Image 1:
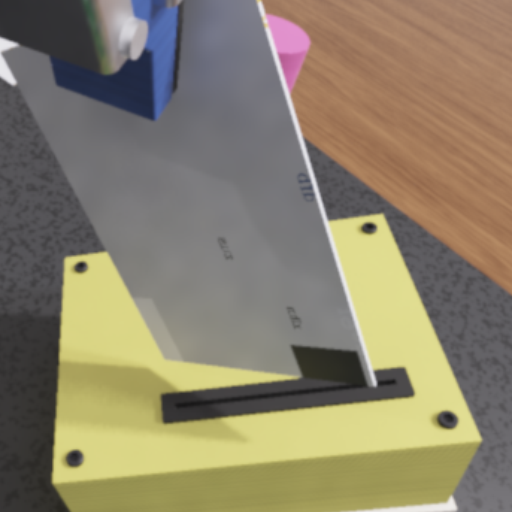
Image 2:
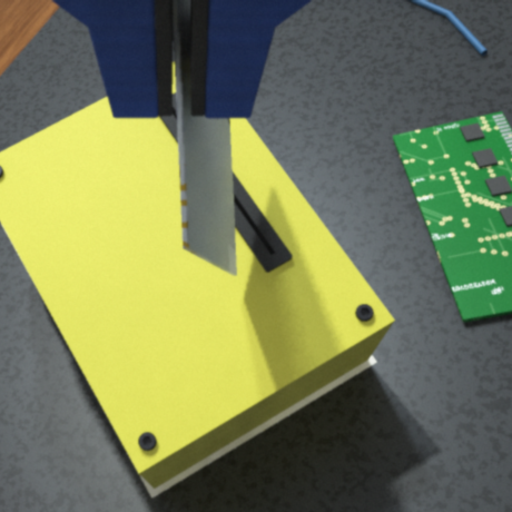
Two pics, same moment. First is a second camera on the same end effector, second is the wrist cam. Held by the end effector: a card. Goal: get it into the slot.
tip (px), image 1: x=258, y=371
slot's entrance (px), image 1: x=283, y=394
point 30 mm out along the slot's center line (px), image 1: x=285, y=322
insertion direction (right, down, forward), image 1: [0.16, 0.66, 0.73]
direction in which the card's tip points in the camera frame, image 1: [0.40, 0.77, 0.50]
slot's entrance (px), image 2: x=219, y=176
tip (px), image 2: x=230, y=170
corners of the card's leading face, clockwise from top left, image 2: x=224, y=71, x=227, y=71, x=237, y=270, x=233, y=270
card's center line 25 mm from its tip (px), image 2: x=221, y=149
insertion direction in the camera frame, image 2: [0.06, 0.34, 0.94]
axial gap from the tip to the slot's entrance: 11.9 mm
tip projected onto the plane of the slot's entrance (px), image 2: x=230, y=193
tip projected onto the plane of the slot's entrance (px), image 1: x=259, y=396

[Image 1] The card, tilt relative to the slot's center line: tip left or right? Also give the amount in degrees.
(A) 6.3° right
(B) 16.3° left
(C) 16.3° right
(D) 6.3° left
C

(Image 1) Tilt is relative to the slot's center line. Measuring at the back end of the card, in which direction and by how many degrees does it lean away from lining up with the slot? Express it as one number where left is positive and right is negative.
+16.3°

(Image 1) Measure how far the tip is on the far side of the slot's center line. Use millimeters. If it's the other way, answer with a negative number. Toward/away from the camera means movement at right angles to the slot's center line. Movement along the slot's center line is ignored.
-1.0

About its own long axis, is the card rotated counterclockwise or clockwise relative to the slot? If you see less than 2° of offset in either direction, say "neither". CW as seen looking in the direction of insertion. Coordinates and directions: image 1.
clockwise

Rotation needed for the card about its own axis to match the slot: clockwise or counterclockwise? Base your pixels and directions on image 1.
counterclockwise

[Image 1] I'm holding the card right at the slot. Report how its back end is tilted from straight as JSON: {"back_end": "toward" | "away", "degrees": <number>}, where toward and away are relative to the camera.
{"back_end": "away", "degrees": 12.2}

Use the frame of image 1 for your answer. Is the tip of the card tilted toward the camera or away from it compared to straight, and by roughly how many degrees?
Toward the camera, 12.2°

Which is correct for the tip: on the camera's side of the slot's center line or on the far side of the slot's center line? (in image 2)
camera's side

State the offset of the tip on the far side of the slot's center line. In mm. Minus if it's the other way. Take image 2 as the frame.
-5.2
